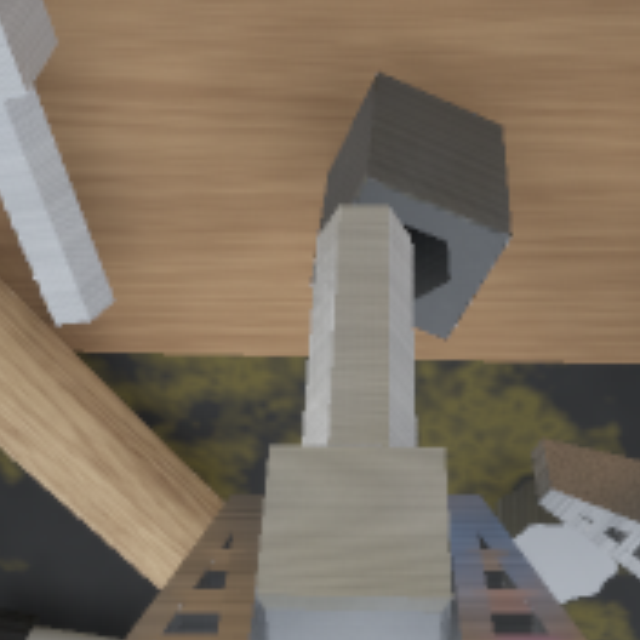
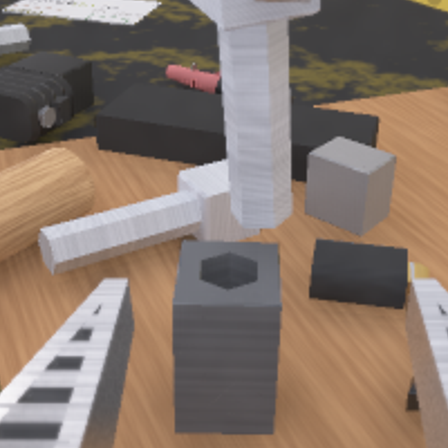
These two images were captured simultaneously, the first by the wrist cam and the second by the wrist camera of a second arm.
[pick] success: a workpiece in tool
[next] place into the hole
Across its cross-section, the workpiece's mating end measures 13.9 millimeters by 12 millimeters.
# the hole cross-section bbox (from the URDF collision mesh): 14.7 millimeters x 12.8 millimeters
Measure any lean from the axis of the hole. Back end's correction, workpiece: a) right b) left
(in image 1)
b

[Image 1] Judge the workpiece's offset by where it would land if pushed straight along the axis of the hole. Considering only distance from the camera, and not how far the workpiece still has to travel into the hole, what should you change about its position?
Move it farther from the camera

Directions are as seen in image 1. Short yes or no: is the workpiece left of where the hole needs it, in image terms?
Yes

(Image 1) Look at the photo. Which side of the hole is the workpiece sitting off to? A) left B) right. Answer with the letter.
A

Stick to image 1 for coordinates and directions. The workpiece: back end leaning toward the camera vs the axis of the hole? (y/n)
no

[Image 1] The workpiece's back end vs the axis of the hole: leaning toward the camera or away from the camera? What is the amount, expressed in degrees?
away, 6 degrees

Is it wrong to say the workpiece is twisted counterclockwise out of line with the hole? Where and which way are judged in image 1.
No

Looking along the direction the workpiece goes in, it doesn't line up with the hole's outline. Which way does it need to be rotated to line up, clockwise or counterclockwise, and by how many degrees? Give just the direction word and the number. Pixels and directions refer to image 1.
clockwise 24
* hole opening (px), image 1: [408, 263]
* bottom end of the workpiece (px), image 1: [364, 238]
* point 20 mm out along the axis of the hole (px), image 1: [405, 341]
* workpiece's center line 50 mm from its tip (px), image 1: [357, 510]
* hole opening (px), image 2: [229, 270]
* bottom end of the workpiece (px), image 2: [261, 212]
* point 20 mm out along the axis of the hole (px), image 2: [230, 190]
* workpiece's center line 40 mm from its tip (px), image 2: [253, 46]
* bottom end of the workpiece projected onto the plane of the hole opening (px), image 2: [260, 246]
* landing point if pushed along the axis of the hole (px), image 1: [367, 205]

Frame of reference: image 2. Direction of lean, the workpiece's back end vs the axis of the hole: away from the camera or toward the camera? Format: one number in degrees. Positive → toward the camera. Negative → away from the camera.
+4

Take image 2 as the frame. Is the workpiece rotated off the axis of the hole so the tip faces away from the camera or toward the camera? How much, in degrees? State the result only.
away, 4 degrees
